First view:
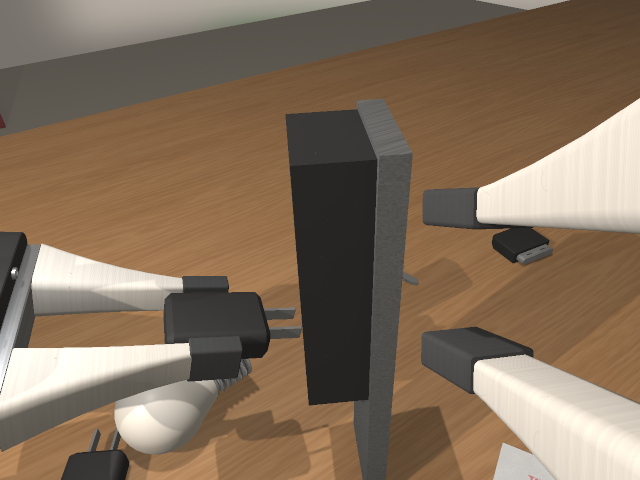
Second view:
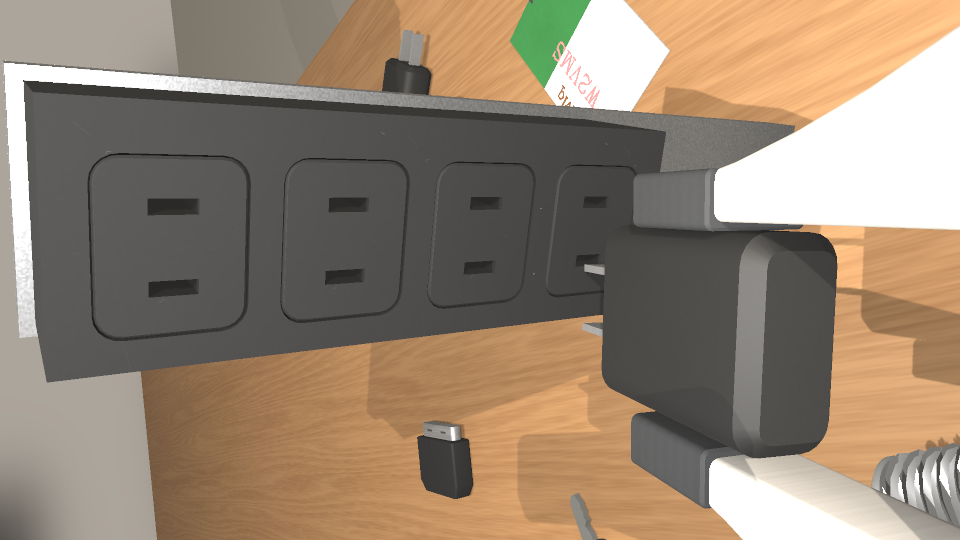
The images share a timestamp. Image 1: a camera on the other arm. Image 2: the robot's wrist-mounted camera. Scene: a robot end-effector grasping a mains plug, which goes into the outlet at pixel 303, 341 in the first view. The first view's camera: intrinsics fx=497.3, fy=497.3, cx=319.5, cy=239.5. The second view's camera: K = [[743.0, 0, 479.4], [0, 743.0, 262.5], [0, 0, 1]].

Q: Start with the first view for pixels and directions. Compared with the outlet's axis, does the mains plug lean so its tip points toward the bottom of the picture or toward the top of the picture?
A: down
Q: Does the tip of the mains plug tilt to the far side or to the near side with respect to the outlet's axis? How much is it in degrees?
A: 19 deg to the far side
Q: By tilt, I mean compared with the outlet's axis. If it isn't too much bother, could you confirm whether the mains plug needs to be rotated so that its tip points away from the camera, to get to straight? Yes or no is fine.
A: No
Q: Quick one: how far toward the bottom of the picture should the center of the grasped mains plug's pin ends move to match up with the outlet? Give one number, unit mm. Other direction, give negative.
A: 9.1
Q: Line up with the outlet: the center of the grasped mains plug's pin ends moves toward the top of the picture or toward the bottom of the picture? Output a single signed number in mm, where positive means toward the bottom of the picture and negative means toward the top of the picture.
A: 9.1
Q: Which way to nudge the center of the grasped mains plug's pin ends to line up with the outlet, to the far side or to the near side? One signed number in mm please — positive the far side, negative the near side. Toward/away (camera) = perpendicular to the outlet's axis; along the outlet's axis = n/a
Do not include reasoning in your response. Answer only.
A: -10.9
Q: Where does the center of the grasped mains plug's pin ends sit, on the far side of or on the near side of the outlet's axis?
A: far side
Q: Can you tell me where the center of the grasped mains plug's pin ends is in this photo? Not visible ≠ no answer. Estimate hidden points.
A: (297, 322)
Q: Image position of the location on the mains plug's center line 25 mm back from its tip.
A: (246, 324)
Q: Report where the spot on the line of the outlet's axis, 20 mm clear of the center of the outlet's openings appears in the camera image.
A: (259, 345)
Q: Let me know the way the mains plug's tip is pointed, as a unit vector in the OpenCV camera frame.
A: [0.93, 0.02, 0.36]
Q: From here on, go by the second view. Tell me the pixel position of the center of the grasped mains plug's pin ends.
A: (595, 296)
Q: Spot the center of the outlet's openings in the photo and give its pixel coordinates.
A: (592, 231)
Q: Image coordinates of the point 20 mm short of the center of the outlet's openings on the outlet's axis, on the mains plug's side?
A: (661, 254)
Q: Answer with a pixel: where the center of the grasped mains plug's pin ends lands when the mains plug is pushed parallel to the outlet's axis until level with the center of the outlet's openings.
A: (589, 293)
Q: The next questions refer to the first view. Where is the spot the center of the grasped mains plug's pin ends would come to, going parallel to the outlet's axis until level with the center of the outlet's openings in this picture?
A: (301, 322)
